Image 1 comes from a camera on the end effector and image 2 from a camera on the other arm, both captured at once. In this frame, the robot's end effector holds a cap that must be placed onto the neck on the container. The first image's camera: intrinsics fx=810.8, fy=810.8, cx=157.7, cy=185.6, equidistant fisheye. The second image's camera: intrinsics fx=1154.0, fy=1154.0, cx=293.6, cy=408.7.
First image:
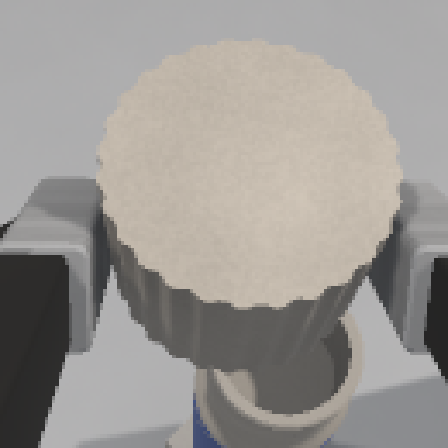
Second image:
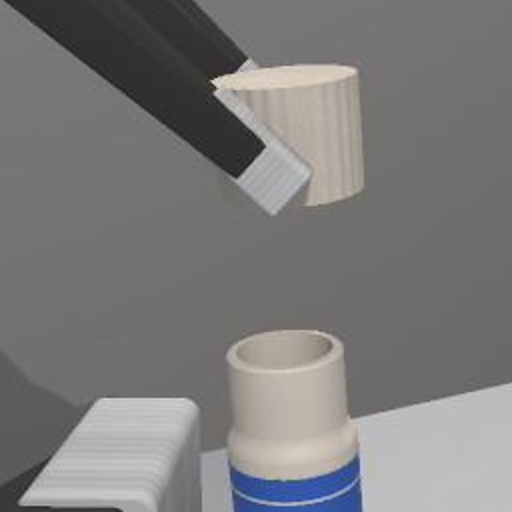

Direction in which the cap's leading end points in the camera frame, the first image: [0.02, 0.47, 0.88]
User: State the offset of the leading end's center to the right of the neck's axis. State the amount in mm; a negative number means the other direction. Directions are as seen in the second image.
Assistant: 5.3
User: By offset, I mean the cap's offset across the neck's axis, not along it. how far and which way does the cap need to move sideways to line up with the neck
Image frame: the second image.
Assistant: 5.3 mm left
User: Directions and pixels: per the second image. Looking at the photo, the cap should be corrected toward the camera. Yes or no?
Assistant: Yes
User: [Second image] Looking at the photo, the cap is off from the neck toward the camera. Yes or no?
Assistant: No
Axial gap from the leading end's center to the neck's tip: 38.4 mm
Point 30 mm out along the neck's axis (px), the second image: (274, 235)
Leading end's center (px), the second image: (292, 190)
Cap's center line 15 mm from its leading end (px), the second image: (287, 130)
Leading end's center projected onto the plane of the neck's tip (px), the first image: (225, 332)
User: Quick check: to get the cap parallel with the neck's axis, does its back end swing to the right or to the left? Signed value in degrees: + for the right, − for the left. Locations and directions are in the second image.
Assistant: 0
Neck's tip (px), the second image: (284, 349)
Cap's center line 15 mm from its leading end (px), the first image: (243, 210)
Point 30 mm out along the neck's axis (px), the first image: (309, 297)
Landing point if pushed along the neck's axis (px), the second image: (303, 332)
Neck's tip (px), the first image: (287, 351)
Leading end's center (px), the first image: (236, 254)
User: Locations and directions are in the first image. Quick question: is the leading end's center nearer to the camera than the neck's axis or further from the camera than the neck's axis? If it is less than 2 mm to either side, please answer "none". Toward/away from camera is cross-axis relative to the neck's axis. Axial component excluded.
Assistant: none
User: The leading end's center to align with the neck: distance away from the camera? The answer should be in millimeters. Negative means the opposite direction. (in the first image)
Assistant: -0.5
